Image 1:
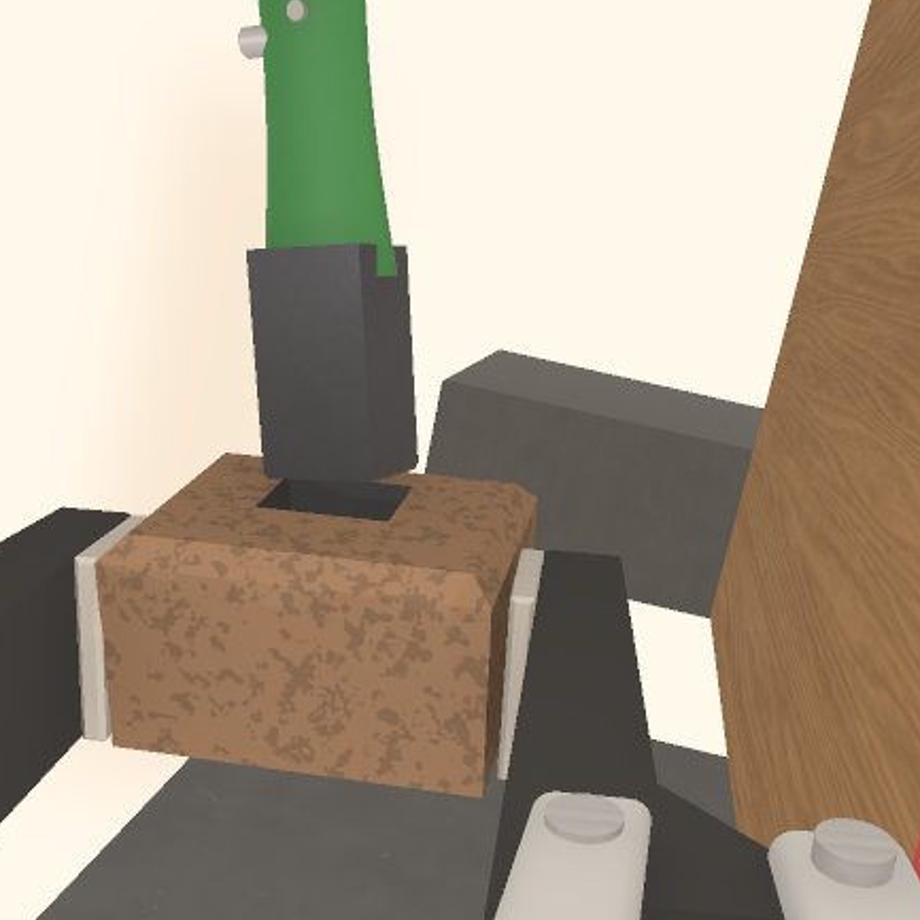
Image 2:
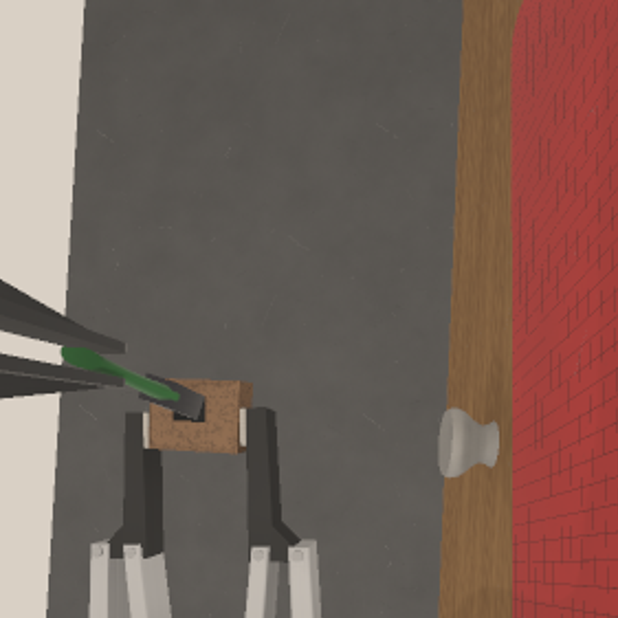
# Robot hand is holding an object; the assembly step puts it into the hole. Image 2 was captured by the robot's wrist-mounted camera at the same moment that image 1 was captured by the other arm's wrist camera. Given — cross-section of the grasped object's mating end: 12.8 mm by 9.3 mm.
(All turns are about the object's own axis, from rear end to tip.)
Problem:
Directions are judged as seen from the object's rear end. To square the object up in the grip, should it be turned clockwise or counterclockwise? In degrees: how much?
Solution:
14° counterclockwise
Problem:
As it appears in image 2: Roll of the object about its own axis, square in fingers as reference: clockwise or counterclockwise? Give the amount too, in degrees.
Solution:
14° clockwise
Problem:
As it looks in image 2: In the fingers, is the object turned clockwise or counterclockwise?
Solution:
clockwise
